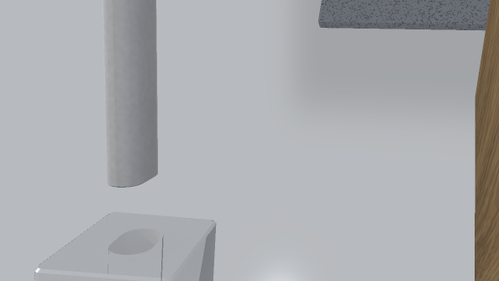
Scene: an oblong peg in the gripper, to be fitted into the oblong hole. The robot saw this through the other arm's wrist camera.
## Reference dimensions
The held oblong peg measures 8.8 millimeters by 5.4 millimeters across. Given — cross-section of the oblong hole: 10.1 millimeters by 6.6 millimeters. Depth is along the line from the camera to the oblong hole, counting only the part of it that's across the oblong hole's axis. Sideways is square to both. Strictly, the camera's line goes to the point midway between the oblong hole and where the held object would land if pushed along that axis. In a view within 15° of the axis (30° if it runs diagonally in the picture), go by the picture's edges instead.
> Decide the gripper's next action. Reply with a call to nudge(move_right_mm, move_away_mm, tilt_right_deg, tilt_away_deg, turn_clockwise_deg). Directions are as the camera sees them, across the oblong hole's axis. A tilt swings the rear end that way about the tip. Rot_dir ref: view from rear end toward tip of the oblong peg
nudge(0.8, 1.9, 2, 0, -6)

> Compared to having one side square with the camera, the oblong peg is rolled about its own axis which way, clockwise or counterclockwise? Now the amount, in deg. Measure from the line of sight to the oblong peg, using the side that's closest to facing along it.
clockwise, 30.2 deg
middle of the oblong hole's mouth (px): (137, 240)
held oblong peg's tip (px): (133, 178)
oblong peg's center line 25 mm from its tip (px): (130, 13)
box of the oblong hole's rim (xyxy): [108, 228, 163, 254]
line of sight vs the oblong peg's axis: 73.2 deg
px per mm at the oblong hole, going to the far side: 2.6
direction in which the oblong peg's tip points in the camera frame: [-0.05, 0.99, 0.14]
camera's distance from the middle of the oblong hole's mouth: 9.4 cm
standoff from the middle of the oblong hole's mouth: 10.9 mm
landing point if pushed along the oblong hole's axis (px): (131, 246)
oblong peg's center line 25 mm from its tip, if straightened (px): (138, 14)
